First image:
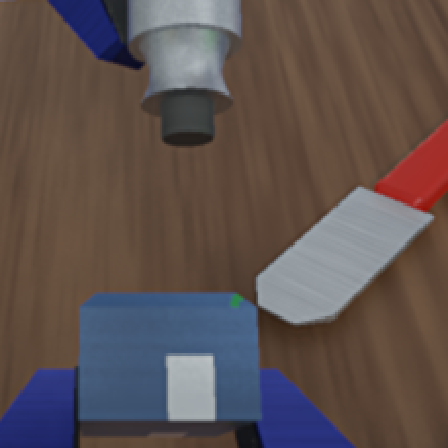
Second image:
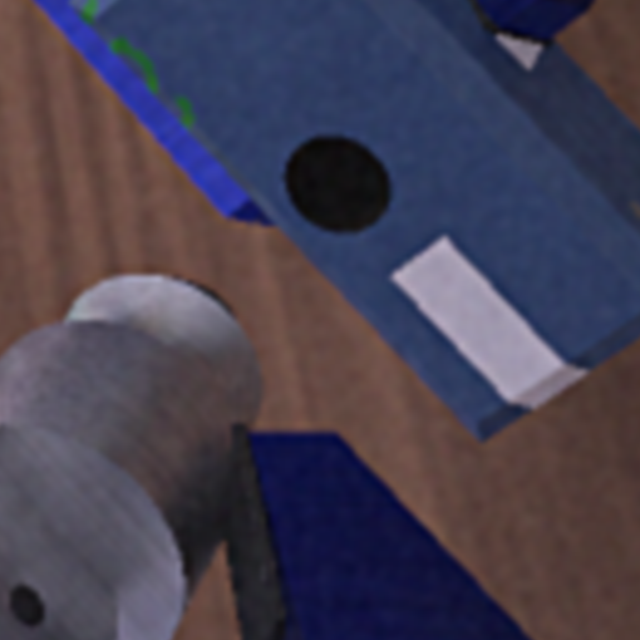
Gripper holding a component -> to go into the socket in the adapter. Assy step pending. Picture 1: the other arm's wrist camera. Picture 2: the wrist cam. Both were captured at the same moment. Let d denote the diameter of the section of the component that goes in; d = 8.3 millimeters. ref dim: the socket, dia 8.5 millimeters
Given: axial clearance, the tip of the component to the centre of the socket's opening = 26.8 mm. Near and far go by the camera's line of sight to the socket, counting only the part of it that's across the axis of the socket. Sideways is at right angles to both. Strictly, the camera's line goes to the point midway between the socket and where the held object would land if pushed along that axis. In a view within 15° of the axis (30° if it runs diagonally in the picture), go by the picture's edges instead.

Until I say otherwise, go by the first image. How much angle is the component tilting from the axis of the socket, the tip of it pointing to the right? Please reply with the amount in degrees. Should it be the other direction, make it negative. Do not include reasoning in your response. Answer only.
0

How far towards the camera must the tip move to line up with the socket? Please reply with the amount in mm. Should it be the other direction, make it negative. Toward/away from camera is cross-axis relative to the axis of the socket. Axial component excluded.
-3.2

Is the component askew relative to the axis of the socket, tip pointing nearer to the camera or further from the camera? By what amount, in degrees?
0°

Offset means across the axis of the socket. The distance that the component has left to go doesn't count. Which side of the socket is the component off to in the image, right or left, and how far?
Right, 2.2 mm

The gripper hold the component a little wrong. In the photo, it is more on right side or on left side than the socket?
Right side

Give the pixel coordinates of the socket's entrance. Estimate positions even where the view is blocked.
[178, 318]

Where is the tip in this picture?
[187, 139]

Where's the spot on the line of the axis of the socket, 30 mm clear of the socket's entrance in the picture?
[173, 126]

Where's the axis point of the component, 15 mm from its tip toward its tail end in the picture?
[184, 48]

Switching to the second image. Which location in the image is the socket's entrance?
[337, 184]

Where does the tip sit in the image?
[185, 330]

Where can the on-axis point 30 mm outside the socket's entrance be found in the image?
[223, 375]

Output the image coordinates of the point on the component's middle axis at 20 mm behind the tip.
[86, 484]

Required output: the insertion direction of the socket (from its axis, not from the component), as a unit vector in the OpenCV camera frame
[0.39, -0.35, 0.85]

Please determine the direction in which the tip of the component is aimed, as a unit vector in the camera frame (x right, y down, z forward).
[0.39, -0.35, 0.85]

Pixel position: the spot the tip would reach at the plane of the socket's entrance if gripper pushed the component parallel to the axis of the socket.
[290, 165]

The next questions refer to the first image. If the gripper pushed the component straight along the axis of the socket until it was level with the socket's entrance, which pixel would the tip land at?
[192, 314]

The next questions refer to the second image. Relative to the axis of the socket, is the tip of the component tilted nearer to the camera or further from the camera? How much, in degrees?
0°
